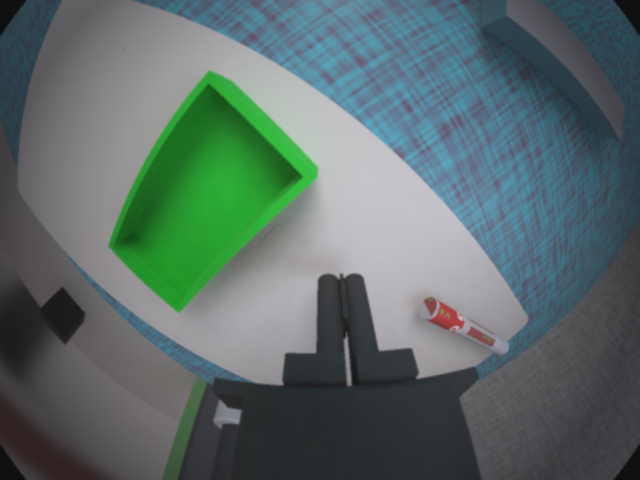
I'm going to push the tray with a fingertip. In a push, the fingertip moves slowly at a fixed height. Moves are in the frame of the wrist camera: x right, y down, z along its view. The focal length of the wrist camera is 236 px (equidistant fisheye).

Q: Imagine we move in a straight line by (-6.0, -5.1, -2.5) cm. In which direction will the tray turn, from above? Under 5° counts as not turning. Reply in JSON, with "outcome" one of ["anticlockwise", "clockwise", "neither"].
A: {"outcome": "anticlockwise"}

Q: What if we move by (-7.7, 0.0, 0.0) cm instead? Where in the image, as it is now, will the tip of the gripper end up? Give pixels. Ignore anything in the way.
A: (208, 281)

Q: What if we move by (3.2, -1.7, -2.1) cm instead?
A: (412, 255)

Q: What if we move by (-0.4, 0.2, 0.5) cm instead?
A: (332, 286)

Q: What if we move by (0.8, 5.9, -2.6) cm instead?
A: (356, 401)

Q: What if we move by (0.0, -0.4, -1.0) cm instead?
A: (342, 280)

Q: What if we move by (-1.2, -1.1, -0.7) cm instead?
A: (318, 265)
